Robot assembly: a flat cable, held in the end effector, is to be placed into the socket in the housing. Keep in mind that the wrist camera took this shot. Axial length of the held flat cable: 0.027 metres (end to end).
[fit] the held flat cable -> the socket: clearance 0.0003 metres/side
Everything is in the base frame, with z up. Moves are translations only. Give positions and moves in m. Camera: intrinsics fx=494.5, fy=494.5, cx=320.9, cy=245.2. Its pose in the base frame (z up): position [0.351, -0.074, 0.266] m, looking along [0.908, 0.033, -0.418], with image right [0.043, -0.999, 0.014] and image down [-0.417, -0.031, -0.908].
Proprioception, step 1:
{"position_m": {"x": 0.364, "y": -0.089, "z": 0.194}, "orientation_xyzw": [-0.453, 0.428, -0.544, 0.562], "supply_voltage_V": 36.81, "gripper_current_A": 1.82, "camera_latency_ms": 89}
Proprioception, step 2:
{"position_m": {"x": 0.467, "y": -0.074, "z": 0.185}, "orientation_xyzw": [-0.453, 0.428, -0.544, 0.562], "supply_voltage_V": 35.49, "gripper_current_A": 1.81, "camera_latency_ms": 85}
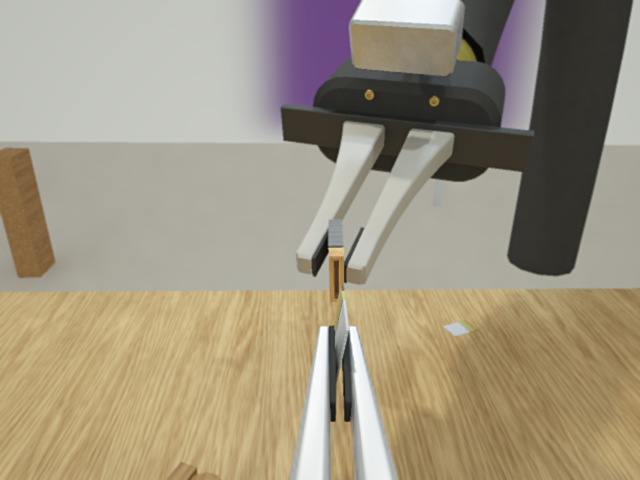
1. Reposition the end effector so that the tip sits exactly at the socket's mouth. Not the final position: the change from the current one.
{"x": 0.024, "y": 0.000, "z": -0.003}
